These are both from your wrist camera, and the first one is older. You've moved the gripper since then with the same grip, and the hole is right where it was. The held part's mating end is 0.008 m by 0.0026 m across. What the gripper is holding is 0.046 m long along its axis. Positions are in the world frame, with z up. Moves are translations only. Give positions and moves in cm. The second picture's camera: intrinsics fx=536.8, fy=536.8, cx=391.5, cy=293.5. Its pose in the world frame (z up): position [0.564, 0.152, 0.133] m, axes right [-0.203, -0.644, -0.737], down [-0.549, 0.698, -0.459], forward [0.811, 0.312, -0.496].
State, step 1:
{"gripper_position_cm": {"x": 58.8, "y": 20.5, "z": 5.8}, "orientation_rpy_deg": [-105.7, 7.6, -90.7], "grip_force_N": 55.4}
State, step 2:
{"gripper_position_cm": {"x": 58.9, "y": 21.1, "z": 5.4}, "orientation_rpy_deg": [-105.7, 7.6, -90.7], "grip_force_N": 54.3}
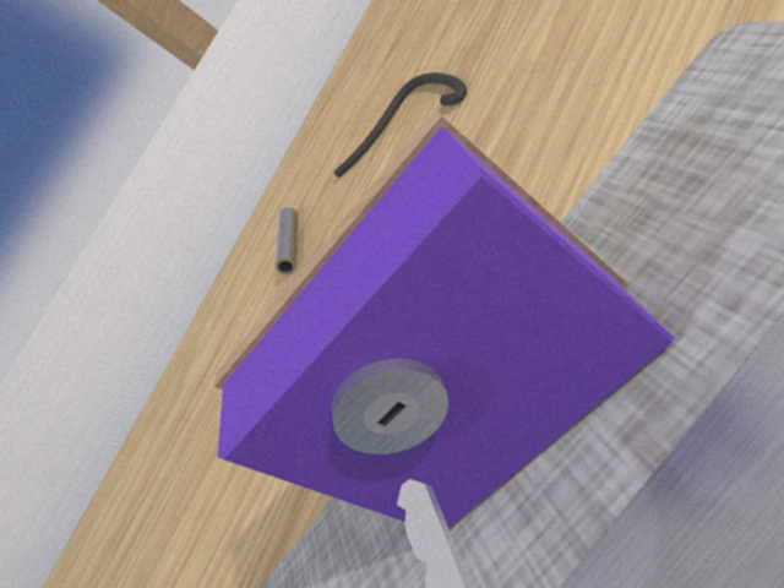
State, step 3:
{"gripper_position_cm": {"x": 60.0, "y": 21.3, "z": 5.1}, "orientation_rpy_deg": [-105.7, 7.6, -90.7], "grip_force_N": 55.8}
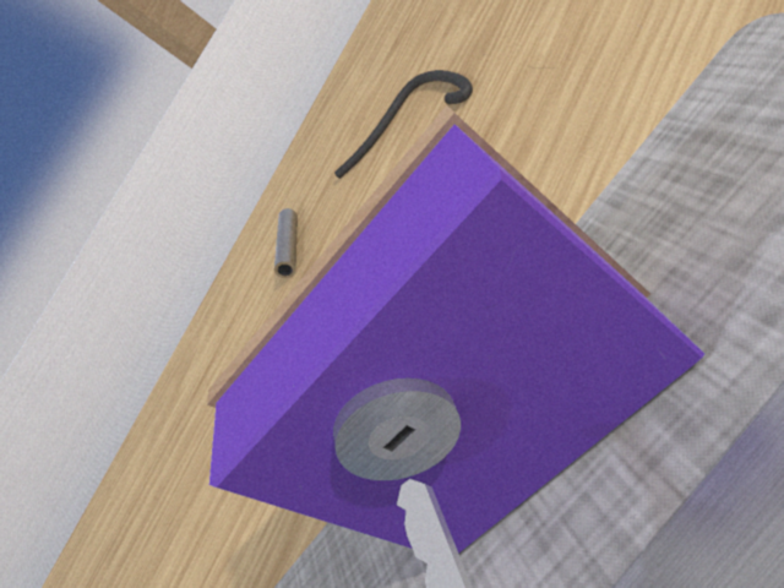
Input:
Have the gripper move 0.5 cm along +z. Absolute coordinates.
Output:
{"x": 60.0, "y": 21.3, "z": 5.6}

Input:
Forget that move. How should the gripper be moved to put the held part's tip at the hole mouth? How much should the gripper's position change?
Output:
{"x": 1.0, "y": -0.2, "z": 0.2}
